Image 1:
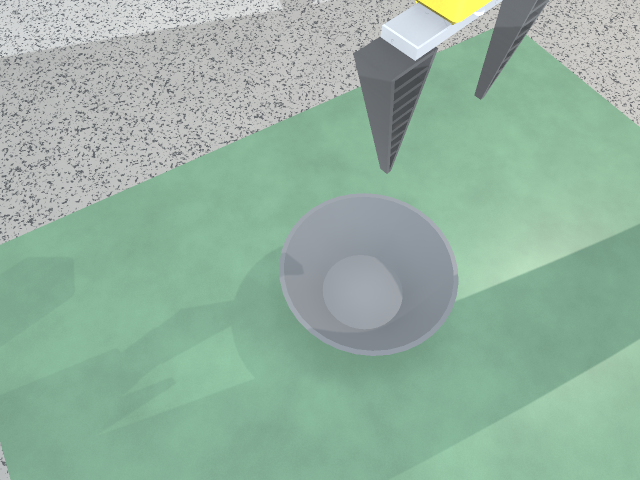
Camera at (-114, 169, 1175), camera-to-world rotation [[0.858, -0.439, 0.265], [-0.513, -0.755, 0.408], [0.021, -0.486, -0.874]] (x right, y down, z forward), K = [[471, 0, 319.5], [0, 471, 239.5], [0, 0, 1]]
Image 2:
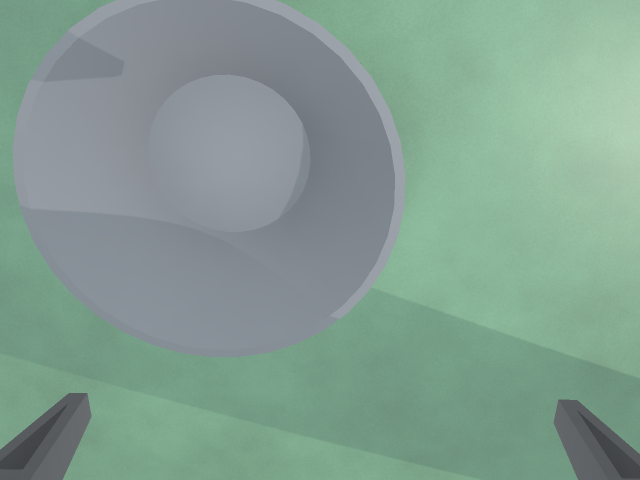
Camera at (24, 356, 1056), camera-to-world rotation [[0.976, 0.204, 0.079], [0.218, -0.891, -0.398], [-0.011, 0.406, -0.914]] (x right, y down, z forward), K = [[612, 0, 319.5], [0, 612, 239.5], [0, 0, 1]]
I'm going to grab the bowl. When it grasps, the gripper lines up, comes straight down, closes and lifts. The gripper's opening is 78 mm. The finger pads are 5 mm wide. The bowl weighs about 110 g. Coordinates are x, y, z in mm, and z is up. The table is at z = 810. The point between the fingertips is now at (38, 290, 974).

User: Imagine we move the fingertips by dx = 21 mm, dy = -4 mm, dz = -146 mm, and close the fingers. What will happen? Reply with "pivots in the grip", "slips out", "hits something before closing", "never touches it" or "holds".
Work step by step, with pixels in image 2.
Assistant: Open fingertips: (275, 179) and (476, 182)
Their height above the table: 18 mm
Way in: clear.
The fingers overlap it by 31 mm from their tips.
Width at the pads: 24 mm
Once gripped, the pads press on it about 20° from head-on.
Weight: about 110 g
Center of mass: (222, 170), 55 mm horizontally from the middle of where it's gripped
That's more twist than the pads can resist.
Answer: pivots in the grip
